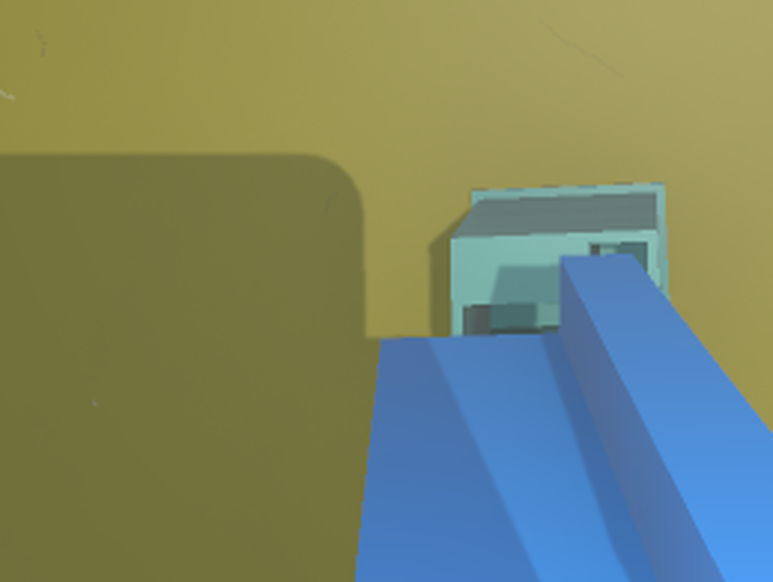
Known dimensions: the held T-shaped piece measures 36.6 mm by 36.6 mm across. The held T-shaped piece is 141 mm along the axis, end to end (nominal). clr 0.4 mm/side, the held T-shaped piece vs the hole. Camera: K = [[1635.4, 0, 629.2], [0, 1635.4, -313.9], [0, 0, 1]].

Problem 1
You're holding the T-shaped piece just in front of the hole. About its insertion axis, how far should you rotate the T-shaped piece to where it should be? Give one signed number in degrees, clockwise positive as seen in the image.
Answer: -2°
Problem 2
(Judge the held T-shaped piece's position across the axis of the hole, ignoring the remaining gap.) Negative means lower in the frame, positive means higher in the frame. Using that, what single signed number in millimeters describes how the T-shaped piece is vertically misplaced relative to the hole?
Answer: +13 mm
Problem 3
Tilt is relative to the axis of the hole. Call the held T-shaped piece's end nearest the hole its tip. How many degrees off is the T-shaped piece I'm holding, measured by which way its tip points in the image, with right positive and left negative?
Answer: -8°
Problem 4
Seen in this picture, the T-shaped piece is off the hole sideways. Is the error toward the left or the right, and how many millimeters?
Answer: Toward the left, 2 mm
